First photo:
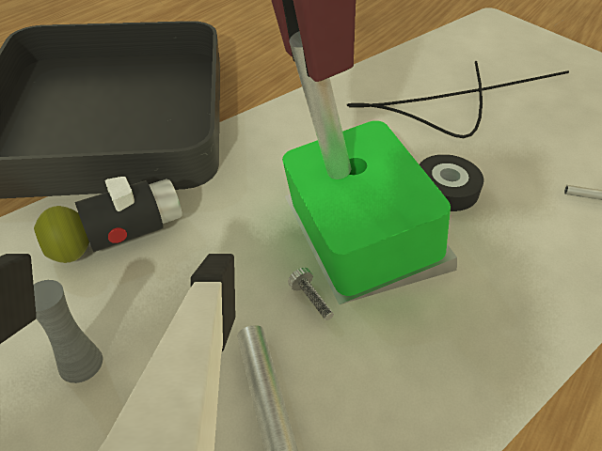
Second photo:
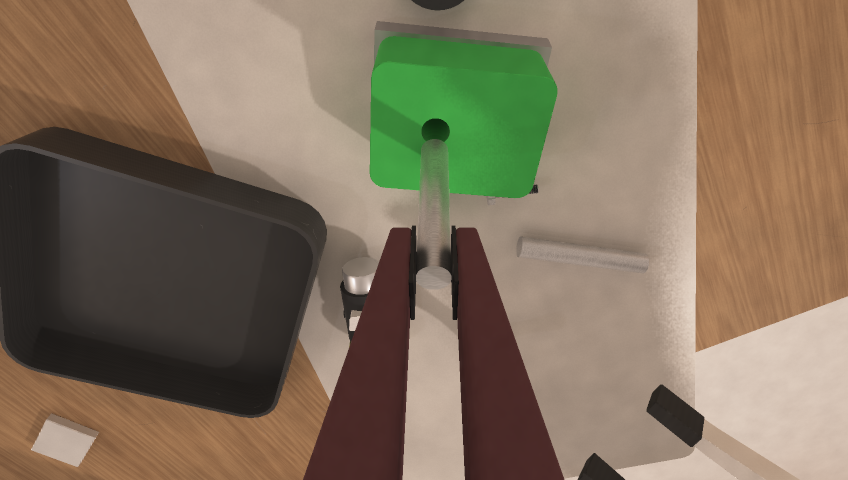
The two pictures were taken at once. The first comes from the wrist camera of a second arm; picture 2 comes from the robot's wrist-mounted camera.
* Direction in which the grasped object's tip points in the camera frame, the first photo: [0.23, 0.60, 0.76]
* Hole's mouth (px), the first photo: (354, 166)
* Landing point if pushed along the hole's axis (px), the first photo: (339, 172)
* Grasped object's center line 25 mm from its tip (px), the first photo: (329, 132)
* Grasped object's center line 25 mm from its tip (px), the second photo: (434, 186)

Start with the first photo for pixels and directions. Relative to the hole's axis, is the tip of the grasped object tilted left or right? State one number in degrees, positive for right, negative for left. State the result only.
5

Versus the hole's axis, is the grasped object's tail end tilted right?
No

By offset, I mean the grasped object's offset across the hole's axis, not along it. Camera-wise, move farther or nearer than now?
Farther

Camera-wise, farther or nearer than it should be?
Nearer
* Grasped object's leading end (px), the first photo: (339, 170)
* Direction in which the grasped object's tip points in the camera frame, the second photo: [0.01, -0.70, 0.71]
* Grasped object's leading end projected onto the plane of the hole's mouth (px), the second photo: (434, 149)
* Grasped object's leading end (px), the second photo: (434, 150)
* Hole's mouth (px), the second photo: (435, 131)

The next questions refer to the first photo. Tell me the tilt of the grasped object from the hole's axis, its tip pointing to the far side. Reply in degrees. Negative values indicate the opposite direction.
2

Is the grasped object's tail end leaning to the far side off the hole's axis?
No
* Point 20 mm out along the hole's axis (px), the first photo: (351, 134)
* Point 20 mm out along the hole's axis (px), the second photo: (435, 154)
